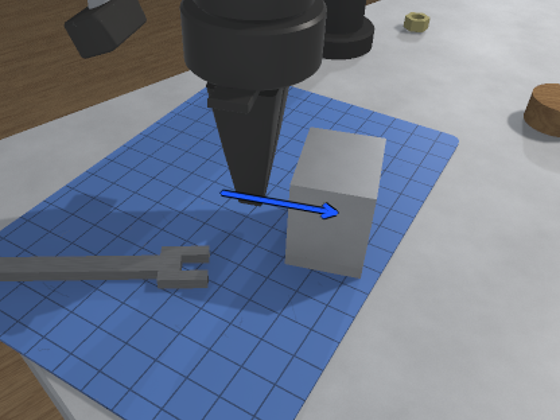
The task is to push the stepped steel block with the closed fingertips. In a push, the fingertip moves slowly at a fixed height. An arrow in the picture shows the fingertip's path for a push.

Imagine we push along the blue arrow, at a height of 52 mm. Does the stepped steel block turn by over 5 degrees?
Yes.
